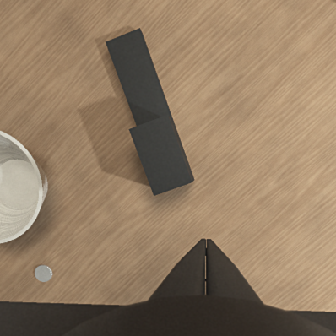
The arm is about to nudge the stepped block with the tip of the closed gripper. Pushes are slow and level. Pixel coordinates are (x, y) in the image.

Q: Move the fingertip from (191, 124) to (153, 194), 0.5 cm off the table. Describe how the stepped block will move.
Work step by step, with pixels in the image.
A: In the image, it goes mostly down.
The center of mass is at (158, 137).
The push's line passes right of the center of mass.
Pushing down, right of the center of mass, turns it clockwise.
Answer: It slides, and turns clockwise by about 30° (seen from above).
